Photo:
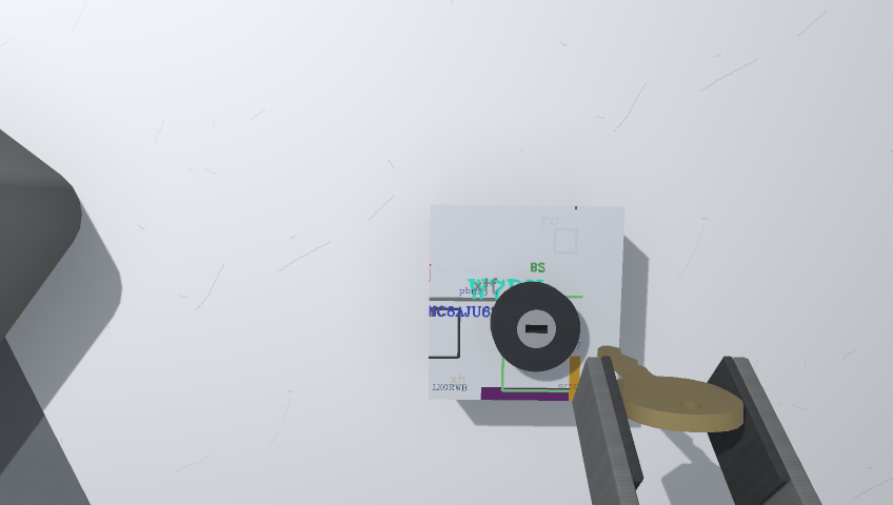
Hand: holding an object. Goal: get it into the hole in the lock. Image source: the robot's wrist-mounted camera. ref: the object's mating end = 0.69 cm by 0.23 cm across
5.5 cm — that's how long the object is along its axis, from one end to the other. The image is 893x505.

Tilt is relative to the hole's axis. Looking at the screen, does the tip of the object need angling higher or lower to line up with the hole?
Higher
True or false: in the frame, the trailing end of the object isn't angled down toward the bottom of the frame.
True
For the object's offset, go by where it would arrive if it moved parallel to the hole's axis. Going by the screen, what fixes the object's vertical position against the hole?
Bring it higher
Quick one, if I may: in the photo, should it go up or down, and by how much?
Up, 0.8 mm
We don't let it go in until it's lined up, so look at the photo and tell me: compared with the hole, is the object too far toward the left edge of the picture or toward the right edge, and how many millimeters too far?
Toward the right edge, 16.3 mm
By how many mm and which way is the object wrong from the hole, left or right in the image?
16.3 mm right
